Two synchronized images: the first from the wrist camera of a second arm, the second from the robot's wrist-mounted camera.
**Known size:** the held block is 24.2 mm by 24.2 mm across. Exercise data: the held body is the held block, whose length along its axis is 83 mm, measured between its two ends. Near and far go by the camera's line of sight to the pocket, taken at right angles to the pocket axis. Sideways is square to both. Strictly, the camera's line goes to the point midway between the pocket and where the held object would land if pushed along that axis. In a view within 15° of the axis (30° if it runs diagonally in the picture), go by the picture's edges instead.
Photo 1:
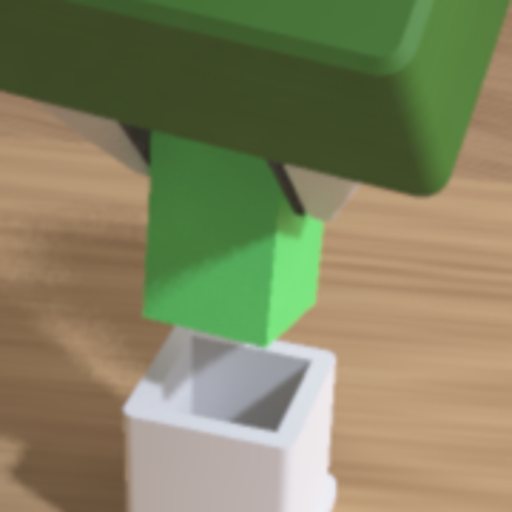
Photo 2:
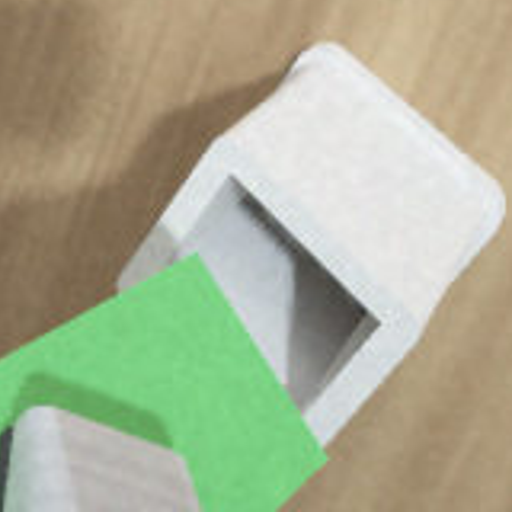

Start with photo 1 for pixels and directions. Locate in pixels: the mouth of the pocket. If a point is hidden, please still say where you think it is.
(232, 382)

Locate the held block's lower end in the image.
(231, 310)

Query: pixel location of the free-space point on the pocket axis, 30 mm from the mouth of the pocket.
(235, 249)

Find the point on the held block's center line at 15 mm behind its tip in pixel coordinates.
(236, 235)

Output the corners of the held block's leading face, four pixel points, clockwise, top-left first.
(142, 317), (198, 274), (314, 303), (266, 349)

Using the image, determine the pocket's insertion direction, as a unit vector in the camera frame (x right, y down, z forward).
[-0.10, 0.78, 0.62]

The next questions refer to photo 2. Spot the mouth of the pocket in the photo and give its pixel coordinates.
(255, 306)

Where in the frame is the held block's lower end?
(201, 401)

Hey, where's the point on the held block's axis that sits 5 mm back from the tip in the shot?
(175, 421)

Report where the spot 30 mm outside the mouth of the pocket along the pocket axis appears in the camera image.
(133, 449)

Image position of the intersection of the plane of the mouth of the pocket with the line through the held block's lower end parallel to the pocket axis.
(267, 320)

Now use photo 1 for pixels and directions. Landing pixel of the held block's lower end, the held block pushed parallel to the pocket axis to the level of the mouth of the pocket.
(229, 388)

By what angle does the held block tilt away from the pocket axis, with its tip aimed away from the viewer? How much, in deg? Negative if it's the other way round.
-9

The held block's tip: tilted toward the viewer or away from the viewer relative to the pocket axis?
Toward

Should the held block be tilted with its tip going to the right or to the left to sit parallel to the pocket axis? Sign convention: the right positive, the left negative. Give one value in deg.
+3

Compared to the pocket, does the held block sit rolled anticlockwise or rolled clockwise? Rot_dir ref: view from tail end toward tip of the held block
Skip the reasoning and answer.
Clockwise

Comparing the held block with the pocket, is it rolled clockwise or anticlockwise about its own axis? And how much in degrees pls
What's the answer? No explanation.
Clockwise, 7°

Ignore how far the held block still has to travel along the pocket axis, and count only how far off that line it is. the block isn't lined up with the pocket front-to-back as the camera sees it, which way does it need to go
back, away from the camera

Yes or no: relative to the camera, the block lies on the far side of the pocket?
No

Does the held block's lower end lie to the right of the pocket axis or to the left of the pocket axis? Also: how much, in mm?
Left, 0.6 mm
